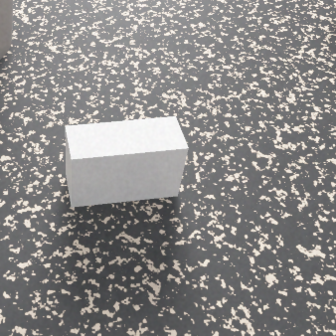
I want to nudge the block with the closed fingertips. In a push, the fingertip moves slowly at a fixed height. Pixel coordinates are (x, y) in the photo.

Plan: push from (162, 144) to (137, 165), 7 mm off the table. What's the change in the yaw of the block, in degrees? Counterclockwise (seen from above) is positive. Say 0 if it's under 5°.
-17
